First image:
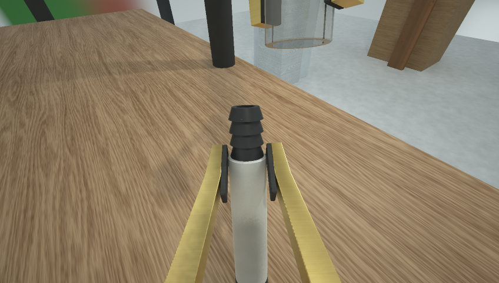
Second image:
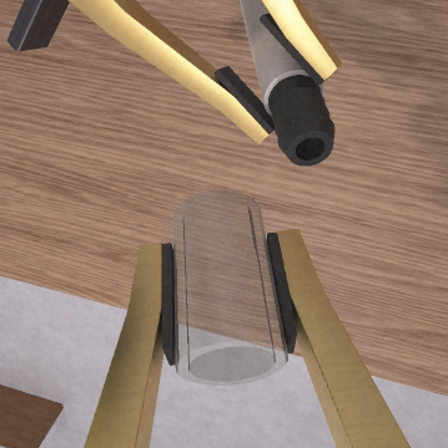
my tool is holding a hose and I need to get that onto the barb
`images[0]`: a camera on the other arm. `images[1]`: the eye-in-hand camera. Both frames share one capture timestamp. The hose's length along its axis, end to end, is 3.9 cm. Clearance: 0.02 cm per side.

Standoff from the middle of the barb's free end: 23.5 mm
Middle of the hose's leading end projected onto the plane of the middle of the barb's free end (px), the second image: (211,158)
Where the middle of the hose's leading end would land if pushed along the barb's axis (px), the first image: (295,111)
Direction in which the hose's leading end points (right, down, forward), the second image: [-0.09, -0.78, 0.62]
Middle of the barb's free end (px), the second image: (310,149)
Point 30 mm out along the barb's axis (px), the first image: (243,37)
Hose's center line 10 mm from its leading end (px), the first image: (298,11)
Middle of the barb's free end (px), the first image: (245,106)
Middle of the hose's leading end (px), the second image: (217,219)
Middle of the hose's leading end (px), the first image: (297,44)
